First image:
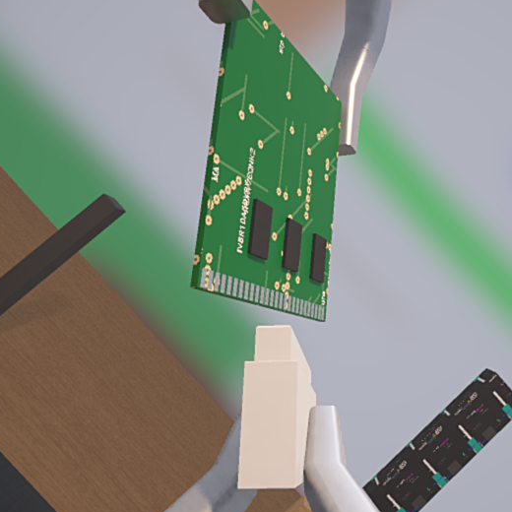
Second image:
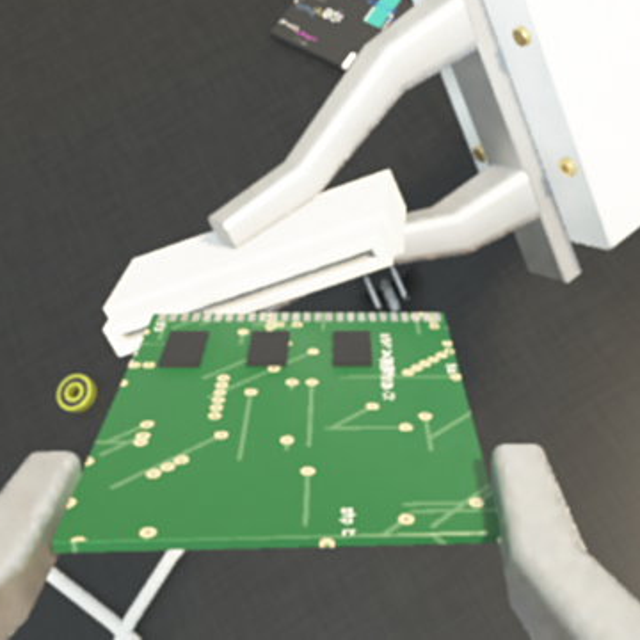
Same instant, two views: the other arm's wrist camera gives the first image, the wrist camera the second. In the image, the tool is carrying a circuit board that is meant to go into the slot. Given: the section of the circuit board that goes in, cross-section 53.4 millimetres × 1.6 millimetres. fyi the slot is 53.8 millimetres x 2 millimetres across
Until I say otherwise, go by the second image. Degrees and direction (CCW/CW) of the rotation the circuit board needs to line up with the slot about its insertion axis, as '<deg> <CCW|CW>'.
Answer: 24 CCW
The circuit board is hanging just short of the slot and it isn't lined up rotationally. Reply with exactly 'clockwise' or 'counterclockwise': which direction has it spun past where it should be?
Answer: clockwise
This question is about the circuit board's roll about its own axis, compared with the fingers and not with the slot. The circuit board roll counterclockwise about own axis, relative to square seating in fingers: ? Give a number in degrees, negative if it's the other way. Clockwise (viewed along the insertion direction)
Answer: -2
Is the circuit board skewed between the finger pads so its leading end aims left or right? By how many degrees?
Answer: 3° left
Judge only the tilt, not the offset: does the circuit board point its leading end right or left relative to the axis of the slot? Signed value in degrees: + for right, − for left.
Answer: -3
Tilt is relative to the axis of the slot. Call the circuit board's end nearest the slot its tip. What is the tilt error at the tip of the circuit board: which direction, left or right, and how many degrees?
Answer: Left, 3°
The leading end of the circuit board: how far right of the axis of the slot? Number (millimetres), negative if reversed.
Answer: +10.9
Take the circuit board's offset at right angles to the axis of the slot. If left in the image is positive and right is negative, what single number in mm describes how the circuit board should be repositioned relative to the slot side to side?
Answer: +10.9 mm
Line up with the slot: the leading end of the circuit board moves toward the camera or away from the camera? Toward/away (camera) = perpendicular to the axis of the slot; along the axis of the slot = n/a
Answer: Away
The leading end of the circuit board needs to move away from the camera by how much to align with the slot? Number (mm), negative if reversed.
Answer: +4.4
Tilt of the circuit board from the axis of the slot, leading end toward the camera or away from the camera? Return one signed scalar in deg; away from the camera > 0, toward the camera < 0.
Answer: +8
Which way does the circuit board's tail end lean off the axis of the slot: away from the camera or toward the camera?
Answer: Toward
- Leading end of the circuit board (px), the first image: (270, 308)
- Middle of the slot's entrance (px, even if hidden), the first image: (289, 352)
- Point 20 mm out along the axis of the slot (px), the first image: (291, 273)
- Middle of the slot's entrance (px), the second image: (245, 298)
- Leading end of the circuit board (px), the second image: (300, 316)
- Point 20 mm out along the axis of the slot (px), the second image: (224, 356)
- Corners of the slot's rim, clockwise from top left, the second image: (120, 336), (370, 251), (374, 259), (125, 344)
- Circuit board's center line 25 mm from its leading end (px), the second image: (295, 380)
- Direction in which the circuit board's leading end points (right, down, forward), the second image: [-0.09, -0.26, 0.96]
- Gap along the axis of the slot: 8.0 mm
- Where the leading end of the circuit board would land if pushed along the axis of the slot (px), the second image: (305, 294)
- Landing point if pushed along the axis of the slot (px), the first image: (269, 343)
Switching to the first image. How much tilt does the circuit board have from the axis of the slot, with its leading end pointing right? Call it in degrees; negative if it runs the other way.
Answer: -3
